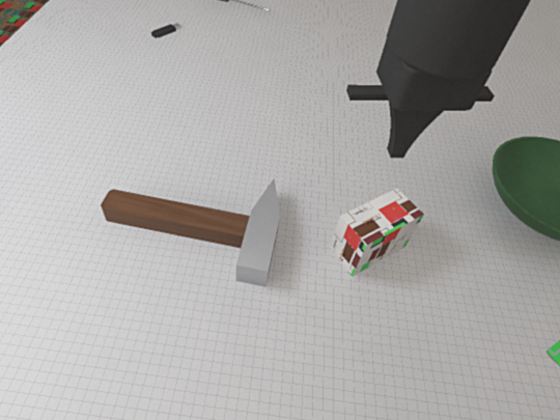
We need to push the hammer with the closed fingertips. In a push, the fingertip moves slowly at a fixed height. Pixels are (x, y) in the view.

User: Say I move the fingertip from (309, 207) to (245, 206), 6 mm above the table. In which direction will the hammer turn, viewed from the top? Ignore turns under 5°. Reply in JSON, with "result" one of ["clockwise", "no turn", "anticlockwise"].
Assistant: {"result": "anticlockwise"}
